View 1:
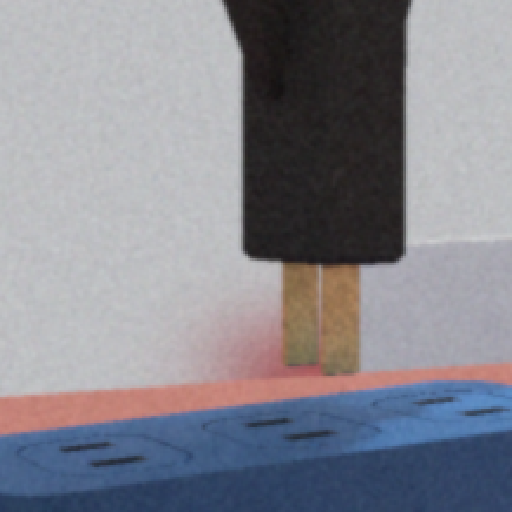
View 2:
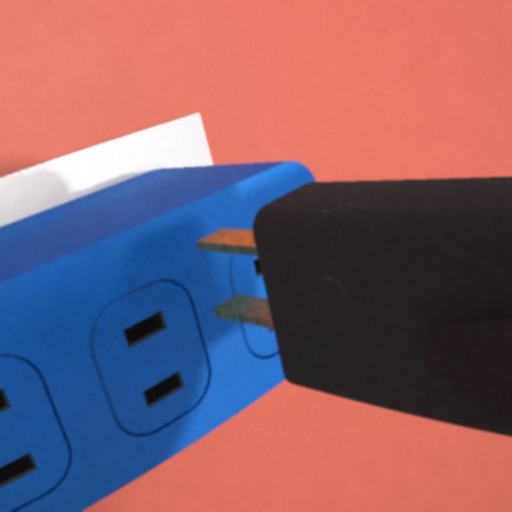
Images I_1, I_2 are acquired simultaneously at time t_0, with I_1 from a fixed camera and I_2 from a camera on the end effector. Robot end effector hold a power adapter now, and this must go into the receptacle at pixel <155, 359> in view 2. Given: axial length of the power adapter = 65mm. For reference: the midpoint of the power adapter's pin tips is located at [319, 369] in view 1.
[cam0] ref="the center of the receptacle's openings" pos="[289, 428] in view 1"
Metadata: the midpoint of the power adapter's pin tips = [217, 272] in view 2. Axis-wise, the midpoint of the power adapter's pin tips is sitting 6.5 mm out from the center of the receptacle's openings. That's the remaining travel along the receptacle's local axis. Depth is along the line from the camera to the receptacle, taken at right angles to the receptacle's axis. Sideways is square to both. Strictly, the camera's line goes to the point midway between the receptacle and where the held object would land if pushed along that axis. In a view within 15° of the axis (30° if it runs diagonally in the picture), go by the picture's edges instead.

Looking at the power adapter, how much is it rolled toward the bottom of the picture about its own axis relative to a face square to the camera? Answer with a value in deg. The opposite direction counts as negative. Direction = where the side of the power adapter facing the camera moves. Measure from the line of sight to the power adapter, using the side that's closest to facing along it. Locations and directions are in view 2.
30

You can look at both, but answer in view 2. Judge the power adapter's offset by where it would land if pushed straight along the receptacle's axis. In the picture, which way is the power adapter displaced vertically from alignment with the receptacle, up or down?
Up

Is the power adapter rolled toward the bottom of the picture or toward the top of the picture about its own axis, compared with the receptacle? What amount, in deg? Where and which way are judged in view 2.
0 deg

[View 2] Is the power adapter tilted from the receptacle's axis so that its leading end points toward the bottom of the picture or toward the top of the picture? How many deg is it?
Down, 1 deg

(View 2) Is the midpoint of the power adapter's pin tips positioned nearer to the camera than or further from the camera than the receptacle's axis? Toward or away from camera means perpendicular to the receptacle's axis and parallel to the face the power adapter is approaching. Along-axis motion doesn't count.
Further

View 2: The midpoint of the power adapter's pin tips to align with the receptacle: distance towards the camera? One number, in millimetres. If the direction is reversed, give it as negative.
2.6
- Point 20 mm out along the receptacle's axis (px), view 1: [282, 302]
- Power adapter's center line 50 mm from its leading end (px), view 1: [320, 71]
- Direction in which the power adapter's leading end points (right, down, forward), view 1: [0.01, 1.00, 0.06]
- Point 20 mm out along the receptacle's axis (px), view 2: [227, 389]
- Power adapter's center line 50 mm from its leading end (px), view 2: [493, 305]
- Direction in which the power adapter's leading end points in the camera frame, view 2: [-0.59, 0.04, 0.80]
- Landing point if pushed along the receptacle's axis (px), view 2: [194, 268]
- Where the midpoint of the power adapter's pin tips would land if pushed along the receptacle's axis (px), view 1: [321, 408]

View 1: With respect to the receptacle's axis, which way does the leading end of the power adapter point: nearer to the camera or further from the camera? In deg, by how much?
Nearer, 1 deg
